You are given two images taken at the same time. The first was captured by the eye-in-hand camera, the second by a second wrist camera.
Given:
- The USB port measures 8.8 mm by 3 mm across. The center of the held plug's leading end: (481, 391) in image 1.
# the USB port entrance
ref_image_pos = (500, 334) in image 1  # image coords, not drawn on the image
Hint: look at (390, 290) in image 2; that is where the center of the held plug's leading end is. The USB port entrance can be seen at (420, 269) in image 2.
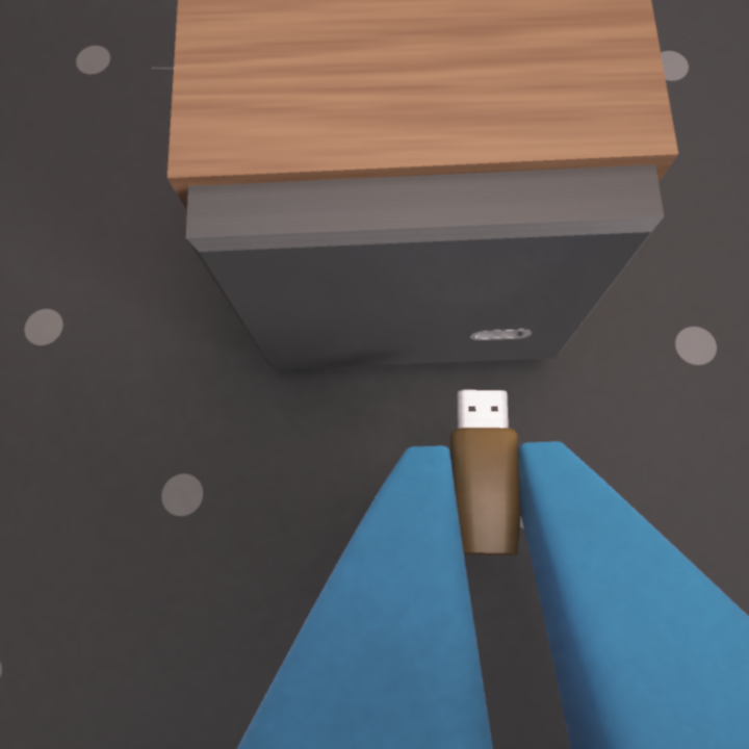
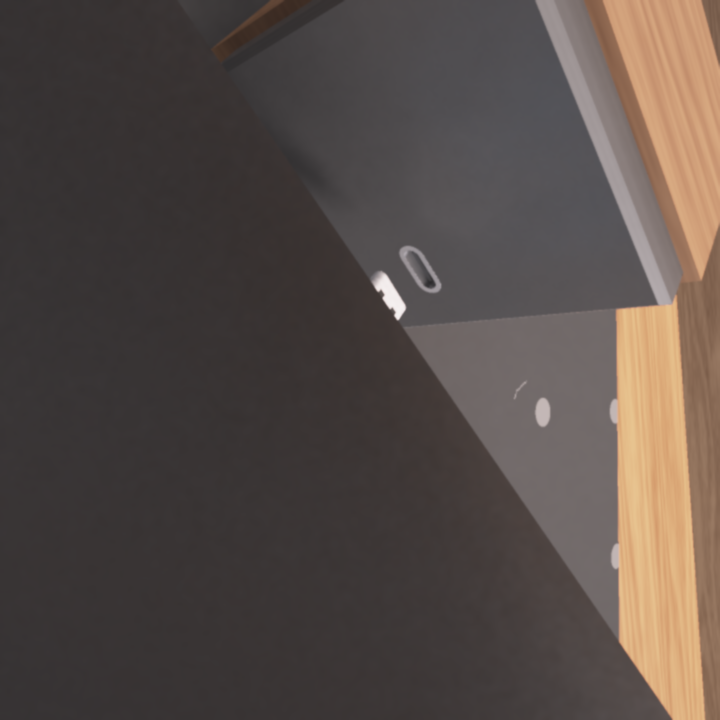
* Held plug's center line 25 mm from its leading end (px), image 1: (486, 545)
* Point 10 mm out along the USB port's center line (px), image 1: (505, 390)
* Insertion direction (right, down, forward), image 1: [-0.03, -0.96, 0.27]
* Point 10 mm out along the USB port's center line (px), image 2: (395, 308)
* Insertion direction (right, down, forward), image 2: [0.47, -0.72, 0.50]
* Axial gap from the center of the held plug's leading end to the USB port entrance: 11 mm
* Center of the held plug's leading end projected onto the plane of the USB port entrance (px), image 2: (418, 248)
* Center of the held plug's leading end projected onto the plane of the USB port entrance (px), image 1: (477, 331)
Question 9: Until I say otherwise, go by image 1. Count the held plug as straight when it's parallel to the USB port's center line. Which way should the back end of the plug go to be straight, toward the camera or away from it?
Away from the camera, by 2.6°.
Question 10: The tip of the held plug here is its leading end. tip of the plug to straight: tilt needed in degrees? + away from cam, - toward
-2.6°
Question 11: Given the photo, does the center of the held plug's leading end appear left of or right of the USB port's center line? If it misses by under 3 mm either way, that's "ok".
Left
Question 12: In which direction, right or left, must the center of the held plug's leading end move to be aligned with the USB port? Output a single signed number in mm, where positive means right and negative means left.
+4
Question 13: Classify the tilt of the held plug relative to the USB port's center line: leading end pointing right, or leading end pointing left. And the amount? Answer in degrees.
Right, 2.4°
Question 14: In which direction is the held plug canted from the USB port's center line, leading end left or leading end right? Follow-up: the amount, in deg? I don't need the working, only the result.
Right, 2.4°
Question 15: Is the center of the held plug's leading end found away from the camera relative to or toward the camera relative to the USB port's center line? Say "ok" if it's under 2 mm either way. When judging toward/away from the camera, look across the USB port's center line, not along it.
Toward
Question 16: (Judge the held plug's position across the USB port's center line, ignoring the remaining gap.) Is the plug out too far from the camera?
No
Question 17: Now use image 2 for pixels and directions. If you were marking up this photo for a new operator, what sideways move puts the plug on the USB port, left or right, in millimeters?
Right, 2 mm
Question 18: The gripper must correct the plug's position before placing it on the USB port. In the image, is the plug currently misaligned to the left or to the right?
To the left
